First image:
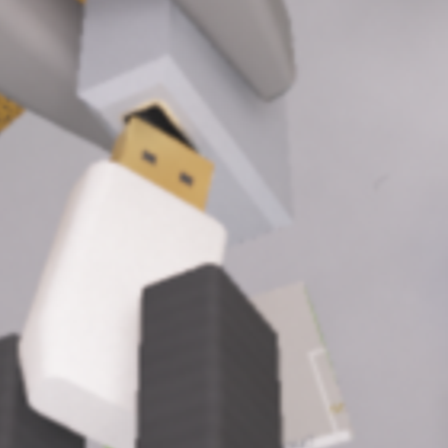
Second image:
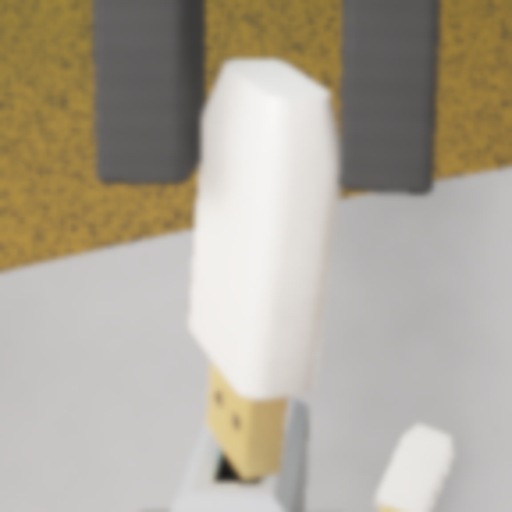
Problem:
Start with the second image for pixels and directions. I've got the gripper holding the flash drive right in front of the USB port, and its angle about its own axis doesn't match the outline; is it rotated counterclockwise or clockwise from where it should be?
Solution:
It's rotated 29.1° counterclockwise from where it should be.
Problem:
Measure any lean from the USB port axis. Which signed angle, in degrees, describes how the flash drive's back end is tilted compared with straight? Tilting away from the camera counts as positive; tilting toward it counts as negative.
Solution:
-9.6°
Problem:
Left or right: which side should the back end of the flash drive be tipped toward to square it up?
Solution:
Left
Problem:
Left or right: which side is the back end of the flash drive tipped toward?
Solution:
Right
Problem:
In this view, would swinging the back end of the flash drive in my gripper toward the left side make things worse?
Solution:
No
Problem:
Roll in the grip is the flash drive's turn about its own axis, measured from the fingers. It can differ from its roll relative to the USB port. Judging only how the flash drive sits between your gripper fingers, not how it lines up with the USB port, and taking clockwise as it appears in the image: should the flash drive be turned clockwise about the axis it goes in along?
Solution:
Yes
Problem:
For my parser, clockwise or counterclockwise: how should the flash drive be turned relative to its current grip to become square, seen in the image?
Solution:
clockwise
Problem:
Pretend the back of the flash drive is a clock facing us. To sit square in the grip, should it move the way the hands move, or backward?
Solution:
It should move the way the hands move, 28.7°.
